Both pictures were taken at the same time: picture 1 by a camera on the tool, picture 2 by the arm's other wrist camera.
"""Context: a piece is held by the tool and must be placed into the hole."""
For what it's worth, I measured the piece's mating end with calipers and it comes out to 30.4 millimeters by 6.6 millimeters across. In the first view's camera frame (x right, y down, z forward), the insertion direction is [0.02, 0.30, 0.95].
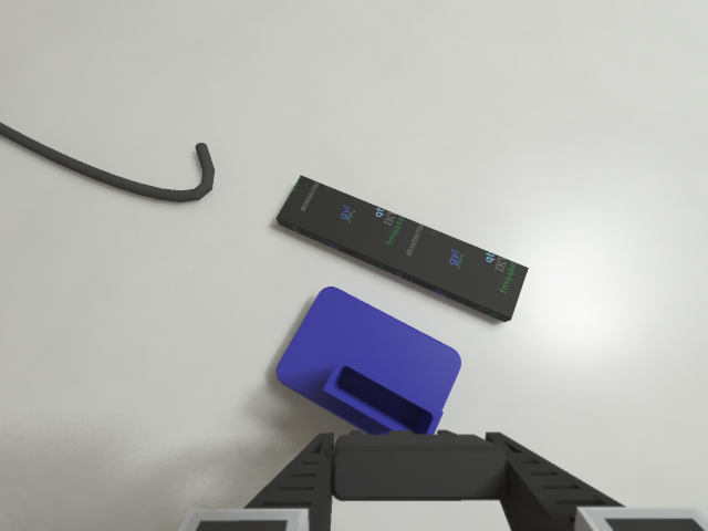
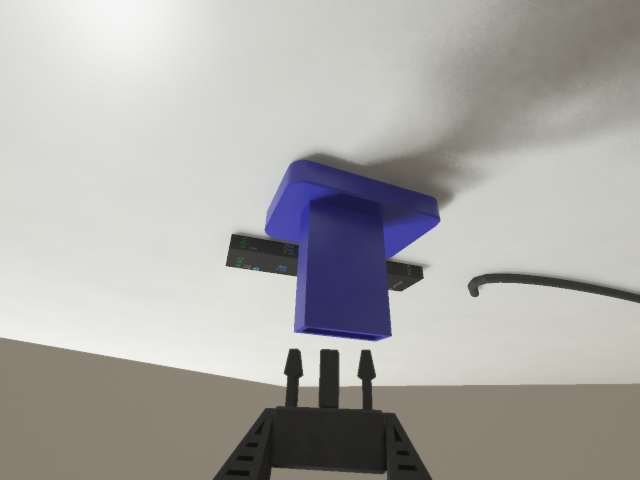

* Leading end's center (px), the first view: x=399, y=442
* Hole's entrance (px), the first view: x=382, y=400
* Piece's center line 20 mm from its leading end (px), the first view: x=410, y=458
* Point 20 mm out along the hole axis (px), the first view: x=387, y=405
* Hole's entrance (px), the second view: x=343, y=334
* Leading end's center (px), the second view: x=330, y=350
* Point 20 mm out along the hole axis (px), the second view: x=343, y=391
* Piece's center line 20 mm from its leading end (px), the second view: x=328, y=416
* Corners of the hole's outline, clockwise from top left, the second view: x=300, y=332, x=307, y=327, x=384, y=336, x=374, y=340
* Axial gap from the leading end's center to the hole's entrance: 7.8 mm
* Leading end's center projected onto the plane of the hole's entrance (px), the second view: x=330, y=327
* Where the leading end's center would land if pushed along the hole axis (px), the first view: x=397, y=438
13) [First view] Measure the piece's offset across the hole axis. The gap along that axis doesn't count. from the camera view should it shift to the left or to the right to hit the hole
to the left
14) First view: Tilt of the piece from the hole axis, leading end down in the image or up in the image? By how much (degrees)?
0°
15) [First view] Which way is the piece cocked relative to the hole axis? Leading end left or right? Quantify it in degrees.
Left, 1°
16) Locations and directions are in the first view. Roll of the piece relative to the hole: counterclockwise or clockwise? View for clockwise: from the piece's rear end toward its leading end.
Counterclockwise
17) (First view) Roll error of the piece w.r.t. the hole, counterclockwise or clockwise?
Counterclockwise
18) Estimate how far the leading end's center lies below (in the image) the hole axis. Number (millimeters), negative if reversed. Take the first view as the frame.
10.5
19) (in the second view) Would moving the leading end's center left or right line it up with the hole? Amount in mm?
Right, 4.7 mm
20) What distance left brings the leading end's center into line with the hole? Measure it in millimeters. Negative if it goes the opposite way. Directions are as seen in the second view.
-4.7
